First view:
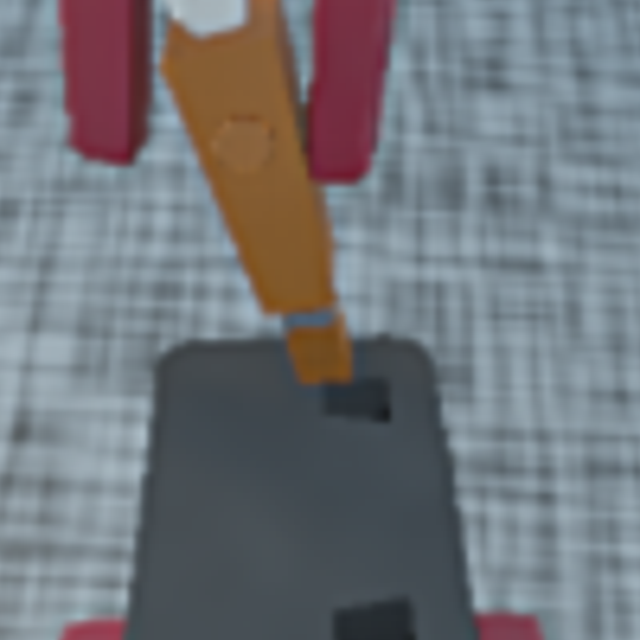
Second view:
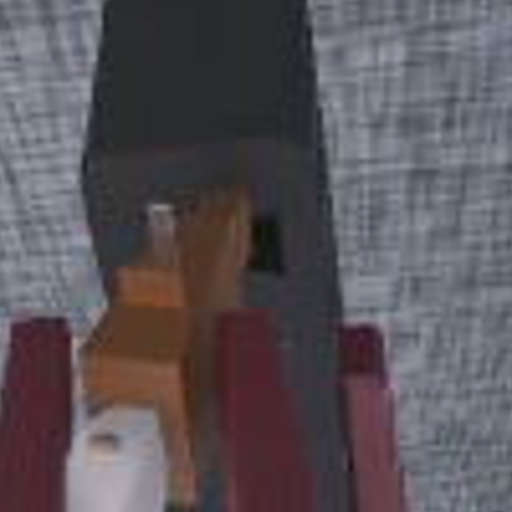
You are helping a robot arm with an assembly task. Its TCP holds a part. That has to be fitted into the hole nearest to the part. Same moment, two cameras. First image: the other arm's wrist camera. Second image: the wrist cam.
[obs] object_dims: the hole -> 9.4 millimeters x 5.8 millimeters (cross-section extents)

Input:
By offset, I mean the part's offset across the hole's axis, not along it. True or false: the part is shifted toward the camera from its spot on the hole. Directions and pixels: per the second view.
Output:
True

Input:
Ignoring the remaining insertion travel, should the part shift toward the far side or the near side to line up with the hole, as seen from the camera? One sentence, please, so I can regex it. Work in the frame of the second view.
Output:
It should shift toward the far side.

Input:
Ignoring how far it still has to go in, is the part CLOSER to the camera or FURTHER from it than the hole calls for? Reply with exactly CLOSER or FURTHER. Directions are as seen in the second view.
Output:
CLOSER

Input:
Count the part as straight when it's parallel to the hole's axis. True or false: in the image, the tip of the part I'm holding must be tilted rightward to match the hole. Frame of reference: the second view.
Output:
False

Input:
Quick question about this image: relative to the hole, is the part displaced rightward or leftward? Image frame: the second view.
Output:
It's displaced leftward.

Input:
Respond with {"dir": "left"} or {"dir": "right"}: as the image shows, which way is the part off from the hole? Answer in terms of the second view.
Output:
{"dir": "left"}
